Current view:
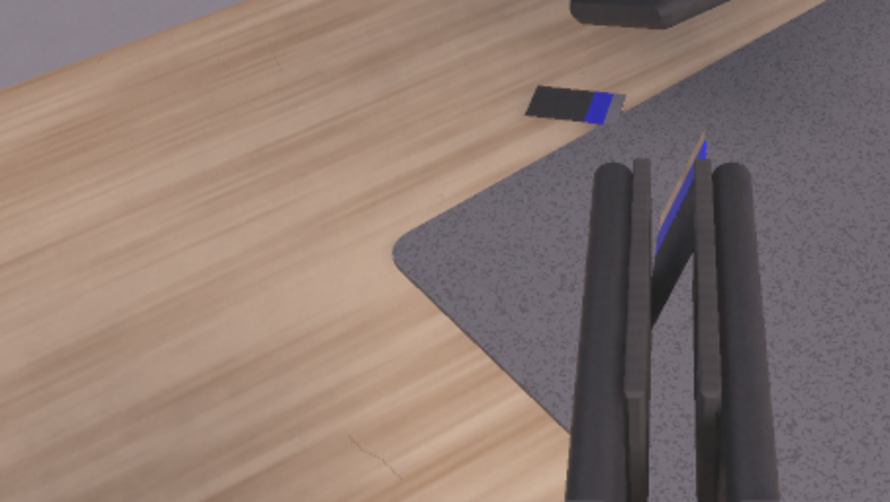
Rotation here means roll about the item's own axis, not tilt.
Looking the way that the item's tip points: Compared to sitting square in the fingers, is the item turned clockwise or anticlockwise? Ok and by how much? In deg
23° clockwise
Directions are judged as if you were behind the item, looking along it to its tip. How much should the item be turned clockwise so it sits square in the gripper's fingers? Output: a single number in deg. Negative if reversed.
-23
